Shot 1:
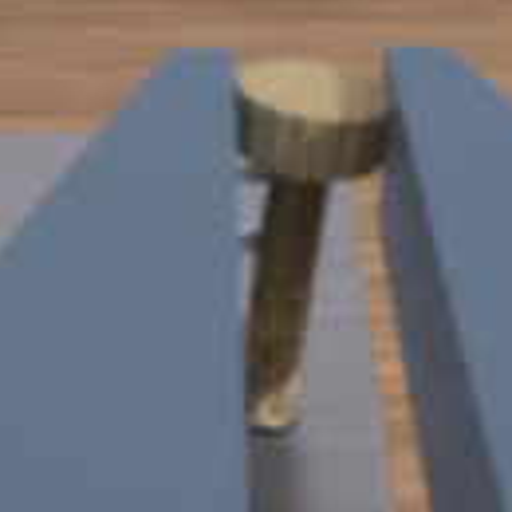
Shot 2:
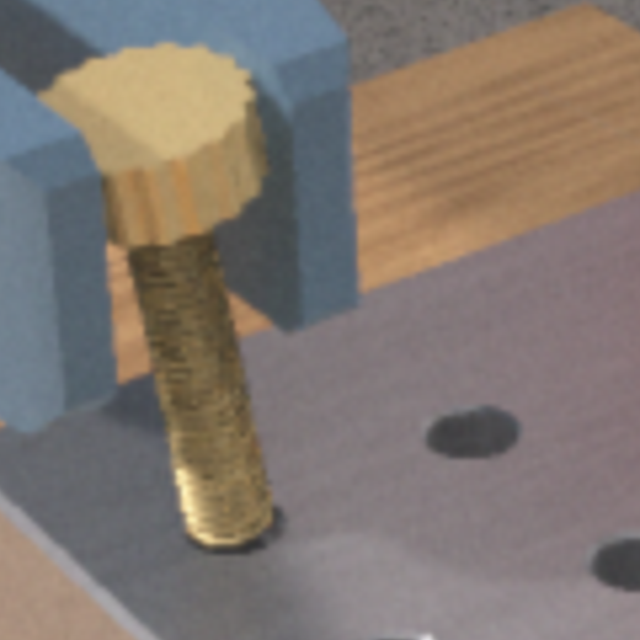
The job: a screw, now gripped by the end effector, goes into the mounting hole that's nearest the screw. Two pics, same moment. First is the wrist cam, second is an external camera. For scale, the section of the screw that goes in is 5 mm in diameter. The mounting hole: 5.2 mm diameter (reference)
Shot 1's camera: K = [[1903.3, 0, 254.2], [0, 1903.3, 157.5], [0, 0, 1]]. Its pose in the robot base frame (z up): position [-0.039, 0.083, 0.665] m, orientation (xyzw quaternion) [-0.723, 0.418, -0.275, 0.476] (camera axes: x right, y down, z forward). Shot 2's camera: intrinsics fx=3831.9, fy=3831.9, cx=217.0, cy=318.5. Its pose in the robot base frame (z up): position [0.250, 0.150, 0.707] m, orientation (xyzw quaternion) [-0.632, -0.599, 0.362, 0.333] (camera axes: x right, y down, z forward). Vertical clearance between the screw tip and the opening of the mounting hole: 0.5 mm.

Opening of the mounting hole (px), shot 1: [260, 416]
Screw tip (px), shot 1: [261, 411]
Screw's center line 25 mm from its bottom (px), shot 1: [309, 119]
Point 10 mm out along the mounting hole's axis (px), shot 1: [260, 303]
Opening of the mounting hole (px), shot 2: [233, 525]
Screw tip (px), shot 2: [231, 518]
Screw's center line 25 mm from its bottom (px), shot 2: [147, 145]
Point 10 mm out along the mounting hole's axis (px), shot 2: [223, 372]
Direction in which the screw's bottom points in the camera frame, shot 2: [0.18, 0.80, 0.57]
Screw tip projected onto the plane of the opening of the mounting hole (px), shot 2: [232, 525]
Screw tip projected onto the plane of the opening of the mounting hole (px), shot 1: [261, 416]
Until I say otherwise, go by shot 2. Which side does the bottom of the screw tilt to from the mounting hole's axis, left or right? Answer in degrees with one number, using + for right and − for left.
7.0
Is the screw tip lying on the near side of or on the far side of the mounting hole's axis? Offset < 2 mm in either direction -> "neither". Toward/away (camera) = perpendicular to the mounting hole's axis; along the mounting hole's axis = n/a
neither
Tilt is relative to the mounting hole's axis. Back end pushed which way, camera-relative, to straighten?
Away from the camera.
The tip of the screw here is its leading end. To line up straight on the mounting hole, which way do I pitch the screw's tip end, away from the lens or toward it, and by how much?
Toward the lens, 4.0°
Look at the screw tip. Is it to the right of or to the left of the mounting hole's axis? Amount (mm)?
Left, 0.1 mm
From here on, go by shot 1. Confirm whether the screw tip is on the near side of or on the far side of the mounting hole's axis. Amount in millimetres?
Near side, 0.1 mm
